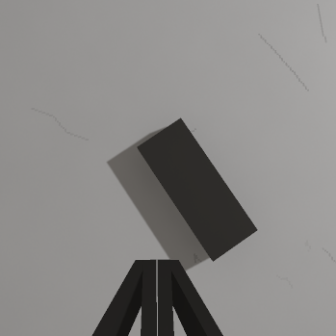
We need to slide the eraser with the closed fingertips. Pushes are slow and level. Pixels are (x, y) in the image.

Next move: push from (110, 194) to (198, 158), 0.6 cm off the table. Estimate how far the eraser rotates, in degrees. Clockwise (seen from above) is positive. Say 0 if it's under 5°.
39
